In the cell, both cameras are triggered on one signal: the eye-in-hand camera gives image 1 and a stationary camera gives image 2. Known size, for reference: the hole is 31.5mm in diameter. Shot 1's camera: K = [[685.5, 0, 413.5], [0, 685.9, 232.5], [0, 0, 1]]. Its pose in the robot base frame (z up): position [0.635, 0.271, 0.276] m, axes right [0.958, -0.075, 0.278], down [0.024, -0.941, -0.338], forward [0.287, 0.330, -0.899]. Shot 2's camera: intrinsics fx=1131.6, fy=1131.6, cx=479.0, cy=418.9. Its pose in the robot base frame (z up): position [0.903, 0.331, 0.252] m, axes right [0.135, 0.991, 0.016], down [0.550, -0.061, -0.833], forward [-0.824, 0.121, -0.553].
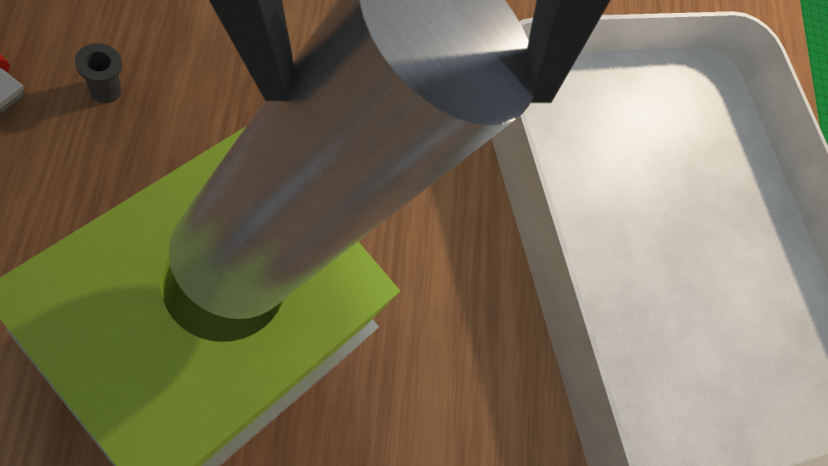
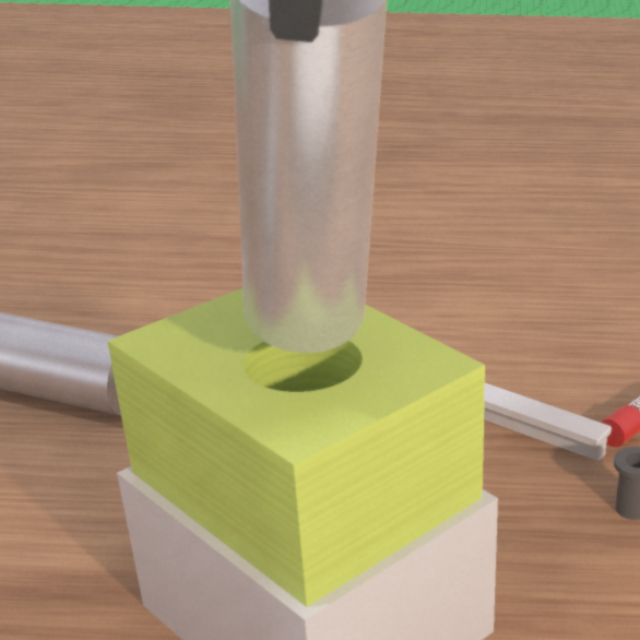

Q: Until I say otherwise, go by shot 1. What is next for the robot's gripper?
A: Swing the gripped part's back end 16.6 degrees to the left and 6.1 degrees toward the viewer, pivoting on its tip. Move the gripped part 1 mm to the left and 2 mm toward the viewer. Then push it straight in.
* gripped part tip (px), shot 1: (234, 257)
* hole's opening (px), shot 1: (225, 281)
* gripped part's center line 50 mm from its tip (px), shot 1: (327, 161)
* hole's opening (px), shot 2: (303, 360)
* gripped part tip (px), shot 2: (304, 308)
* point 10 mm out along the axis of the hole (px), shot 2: (300, 327)
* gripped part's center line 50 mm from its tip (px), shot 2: (306, 150)
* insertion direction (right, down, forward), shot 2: [-0.02, 0.83, 0.55]
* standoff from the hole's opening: 16 mm
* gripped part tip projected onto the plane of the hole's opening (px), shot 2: (309, 363)
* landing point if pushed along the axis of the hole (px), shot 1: (231, 276)
